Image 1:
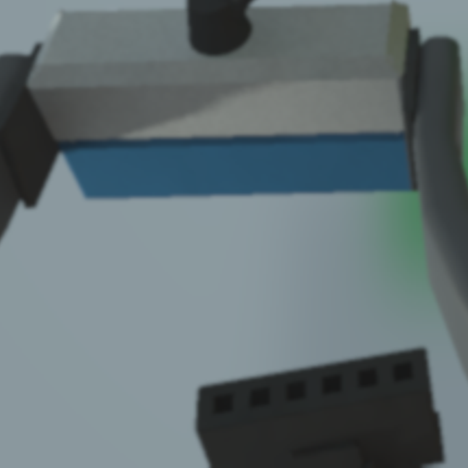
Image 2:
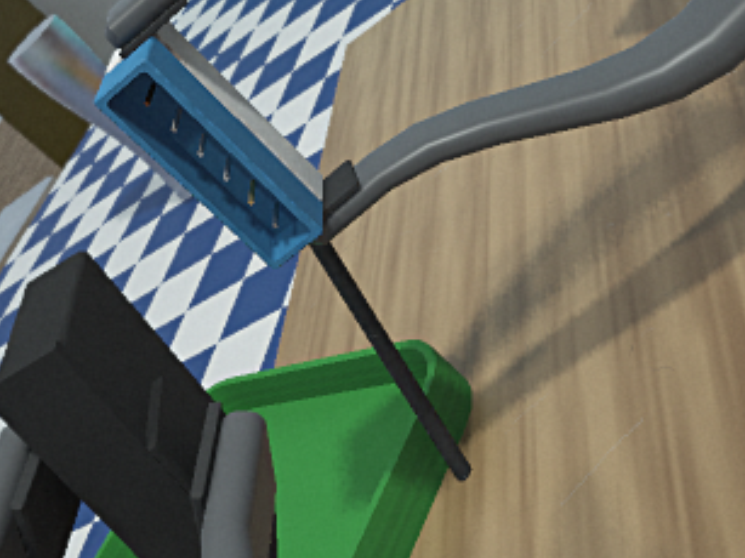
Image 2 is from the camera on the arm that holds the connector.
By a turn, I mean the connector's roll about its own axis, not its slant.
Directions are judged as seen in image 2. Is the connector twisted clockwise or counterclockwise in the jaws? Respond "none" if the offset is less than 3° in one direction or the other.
Counterclockwise

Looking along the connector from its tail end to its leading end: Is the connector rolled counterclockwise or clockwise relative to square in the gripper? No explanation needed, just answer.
Counterclockwise

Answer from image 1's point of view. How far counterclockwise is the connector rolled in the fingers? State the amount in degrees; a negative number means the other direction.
-27
